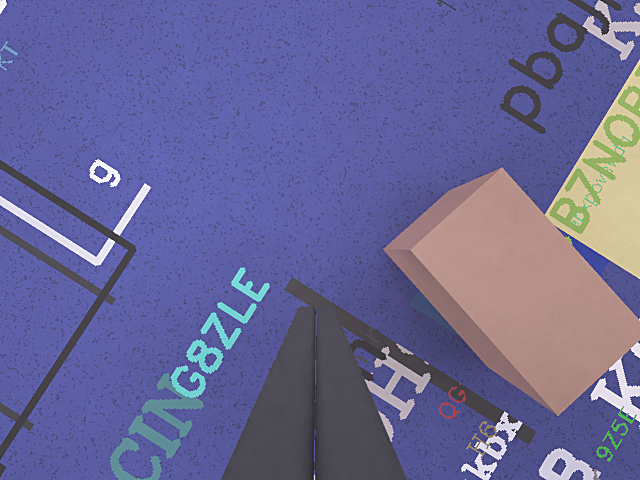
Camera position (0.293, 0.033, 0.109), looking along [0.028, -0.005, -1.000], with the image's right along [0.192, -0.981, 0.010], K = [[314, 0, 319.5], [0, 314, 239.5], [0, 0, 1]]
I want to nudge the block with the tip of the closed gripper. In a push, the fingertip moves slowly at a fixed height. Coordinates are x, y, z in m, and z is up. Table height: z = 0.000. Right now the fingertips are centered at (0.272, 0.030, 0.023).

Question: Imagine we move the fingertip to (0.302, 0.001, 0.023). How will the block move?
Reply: It slides, and turns clockwise by about 25° (seen from above).
